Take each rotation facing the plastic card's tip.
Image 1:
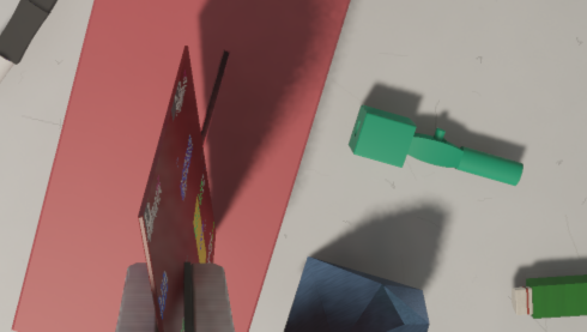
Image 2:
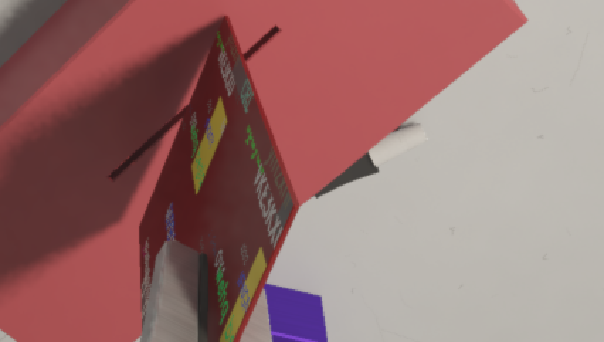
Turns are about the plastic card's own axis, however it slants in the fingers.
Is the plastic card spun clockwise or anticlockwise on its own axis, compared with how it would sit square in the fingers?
clockwise
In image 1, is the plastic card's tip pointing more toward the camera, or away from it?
away
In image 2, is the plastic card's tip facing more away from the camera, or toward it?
away
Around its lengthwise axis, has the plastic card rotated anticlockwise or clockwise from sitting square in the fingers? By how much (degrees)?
8.9° clockwise
